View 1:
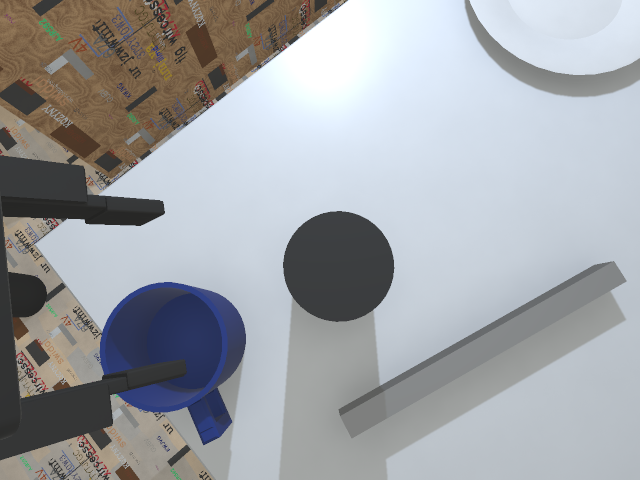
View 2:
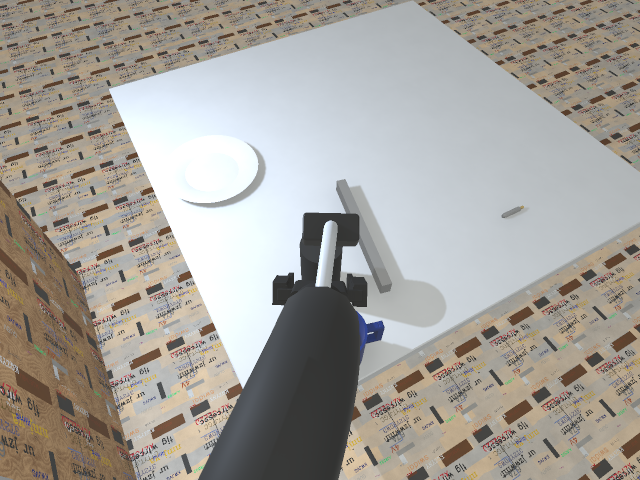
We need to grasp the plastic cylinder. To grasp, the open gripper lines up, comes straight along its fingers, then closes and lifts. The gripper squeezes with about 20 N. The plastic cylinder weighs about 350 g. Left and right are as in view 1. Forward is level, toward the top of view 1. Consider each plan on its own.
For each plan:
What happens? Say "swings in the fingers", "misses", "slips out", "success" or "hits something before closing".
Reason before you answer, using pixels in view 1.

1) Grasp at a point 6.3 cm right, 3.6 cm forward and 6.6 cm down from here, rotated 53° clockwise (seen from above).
Open fingertips: [262, 277] and [335, 197]
Their height above the table: 9.7 cm
Way in: clear.
The fingers overlap it by 1.3 cm from their tips.
They meet a corner or a slope.
That's too steep for friction to hold.
Answer: slips out

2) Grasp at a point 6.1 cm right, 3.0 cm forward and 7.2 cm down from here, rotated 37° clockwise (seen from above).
Open fingertips: [272, 296] and [321, 202]
Their height above the table: 9.2 cm
Way in: clear.
The fingers overlap it by 1.7 cm from their tips.
They meet a corner or a slope.
That's too steep for friction to hold.
Answer: slips out
